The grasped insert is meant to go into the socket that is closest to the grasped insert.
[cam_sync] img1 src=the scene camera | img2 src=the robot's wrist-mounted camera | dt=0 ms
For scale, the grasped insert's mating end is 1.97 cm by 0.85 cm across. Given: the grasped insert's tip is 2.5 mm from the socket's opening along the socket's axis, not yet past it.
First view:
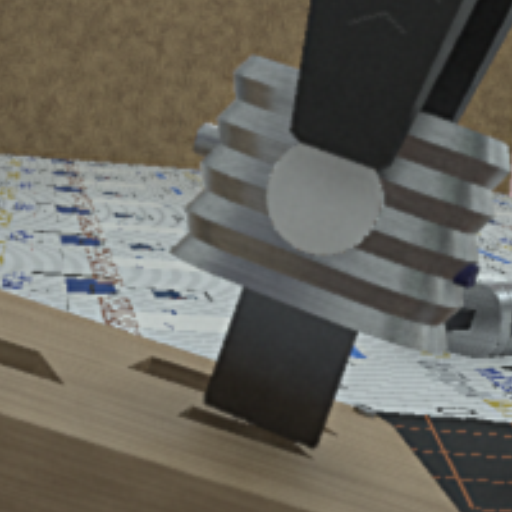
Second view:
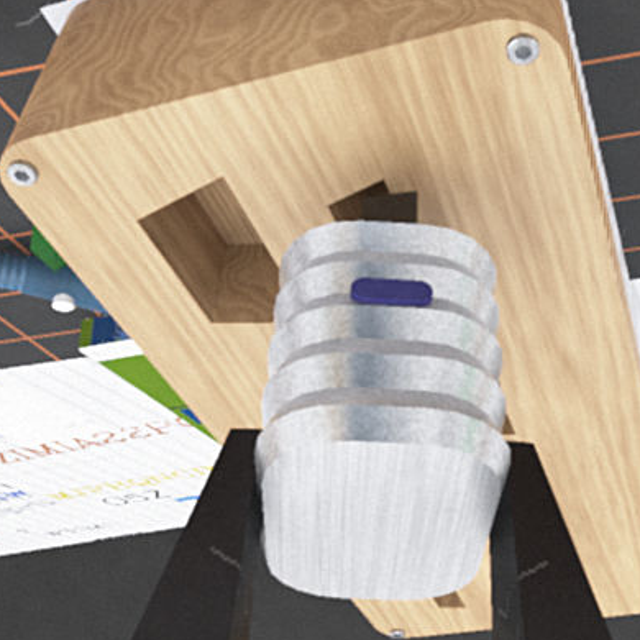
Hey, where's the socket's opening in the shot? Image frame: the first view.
[243, 429]
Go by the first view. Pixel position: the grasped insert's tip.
[265, 424]
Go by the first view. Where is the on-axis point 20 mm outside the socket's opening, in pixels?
[285, 311]
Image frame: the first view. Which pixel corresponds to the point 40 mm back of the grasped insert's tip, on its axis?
[350, 184]
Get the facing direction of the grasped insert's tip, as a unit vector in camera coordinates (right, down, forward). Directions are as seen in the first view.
[-0.34, 0.94, 0.02]
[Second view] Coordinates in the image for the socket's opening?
[374, 233]
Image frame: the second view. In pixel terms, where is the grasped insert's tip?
[386, 230]
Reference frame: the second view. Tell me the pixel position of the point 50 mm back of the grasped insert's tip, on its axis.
[378, 502]
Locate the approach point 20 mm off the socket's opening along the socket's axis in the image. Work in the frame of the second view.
[369, 324]
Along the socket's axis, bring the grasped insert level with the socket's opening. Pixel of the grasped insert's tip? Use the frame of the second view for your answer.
[387, 219]
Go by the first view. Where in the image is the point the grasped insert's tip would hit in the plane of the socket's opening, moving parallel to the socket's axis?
[259, 439]
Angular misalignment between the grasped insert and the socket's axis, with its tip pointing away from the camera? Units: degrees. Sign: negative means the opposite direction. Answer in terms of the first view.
1
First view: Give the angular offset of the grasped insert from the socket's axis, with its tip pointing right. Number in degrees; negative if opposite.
0
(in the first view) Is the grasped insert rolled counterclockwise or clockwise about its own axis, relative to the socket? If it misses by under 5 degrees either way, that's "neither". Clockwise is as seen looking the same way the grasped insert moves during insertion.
Clockwise
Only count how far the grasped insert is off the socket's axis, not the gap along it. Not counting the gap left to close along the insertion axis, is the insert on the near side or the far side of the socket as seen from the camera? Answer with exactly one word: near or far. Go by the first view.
near
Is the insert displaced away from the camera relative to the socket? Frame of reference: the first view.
No
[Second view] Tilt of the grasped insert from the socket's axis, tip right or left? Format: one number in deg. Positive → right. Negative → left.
-1
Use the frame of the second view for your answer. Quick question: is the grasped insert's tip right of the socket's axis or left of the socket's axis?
Right
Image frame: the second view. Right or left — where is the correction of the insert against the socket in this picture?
Left
